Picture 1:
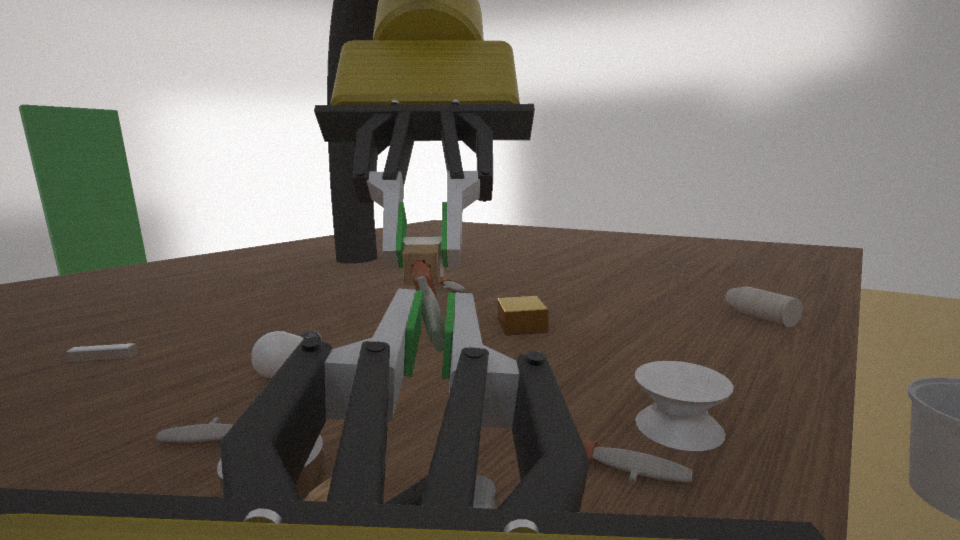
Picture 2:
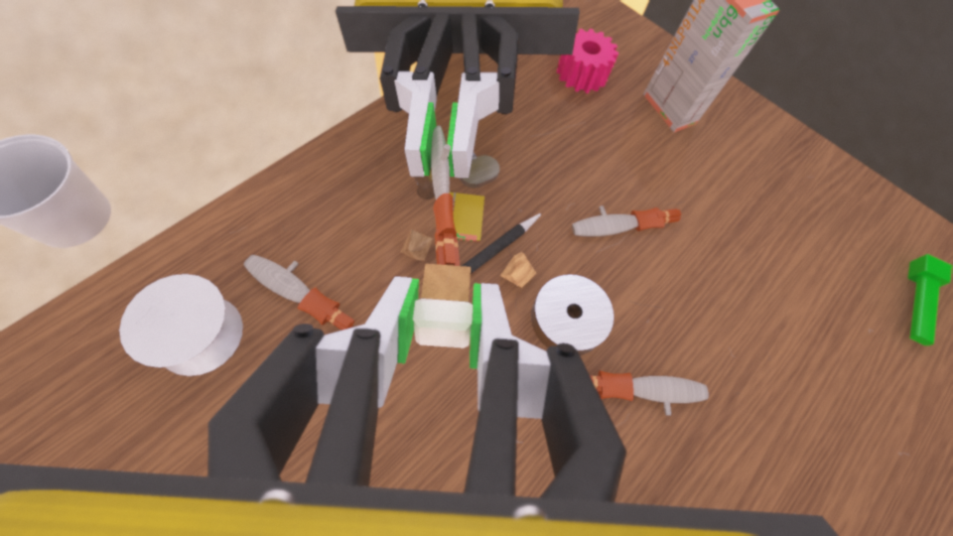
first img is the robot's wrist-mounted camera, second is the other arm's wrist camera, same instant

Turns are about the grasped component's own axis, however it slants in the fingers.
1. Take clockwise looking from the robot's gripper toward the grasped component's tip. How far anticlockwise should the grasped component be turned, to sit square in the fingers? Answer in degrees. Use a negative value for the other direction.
-18
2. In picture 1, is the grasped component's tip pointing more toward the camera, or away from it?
away
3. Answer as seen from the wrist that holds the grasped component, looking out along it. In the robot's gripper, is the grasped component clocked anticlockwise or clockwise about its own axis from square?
anticlockwise
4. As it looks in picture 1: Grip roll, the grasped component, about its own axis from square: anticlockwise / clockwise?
anticlockwise
